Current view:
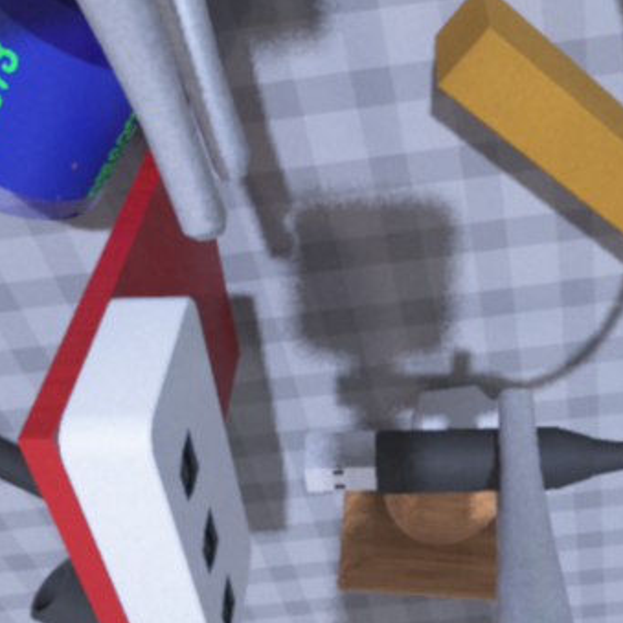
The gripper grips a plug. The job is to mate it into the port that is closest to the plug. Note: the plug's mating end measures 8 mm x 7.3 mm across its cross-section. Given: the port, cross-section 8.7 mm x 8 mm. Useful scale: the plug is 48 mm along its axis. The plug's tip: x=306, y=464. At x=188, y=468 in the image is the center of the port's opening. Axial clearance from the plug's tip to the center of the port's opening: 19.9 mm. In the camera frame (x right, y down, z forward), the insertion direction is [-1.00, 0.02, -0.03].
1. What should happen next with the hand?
It's lined up and straight, so guide it straight in.
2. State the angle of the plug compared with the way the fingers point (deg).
92
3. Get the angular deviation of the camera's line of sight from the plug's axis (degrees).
82
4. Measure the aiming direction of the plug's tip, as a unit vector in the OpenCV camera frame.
[-1.00, 0.02, -0.03]
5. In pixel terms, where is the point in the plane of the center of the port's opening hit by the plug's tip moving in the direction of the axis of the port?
x=189, y=467
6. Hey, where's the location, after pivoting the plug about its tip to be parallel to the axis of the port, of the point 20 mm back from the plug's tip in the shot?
x=424, y=461
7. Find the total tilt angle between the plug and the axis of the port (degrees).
0
